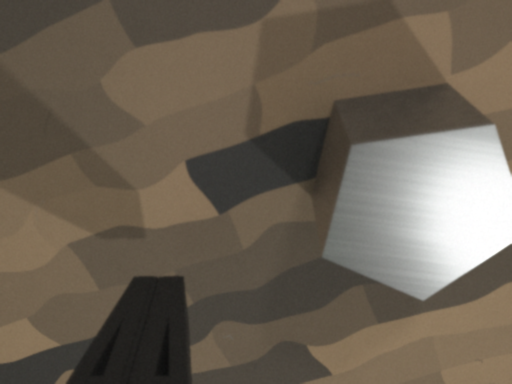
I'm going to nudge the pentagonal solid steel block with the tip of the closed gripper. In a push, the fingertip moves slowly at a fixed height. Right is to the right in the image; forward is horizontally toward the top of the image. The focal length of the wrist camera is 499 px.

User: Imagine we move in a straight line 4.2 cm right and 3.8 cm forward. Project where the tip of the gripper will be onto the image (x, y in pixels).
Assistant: (364, 145)

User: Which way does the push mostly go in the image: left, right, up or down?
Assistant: right

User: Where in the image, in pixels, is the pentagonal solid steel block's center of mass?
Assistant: (406, 186)

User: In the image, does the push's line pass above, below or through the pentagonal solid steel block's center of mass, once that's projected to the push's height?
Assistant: Above it

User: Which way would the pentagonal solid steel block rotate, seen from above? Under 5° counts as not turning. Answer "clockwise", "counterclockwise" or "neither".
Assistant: clockwise

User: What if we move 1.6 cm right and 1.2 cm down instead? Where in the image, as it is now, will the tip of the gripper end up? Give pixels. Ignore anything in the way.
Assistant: (234, 267)
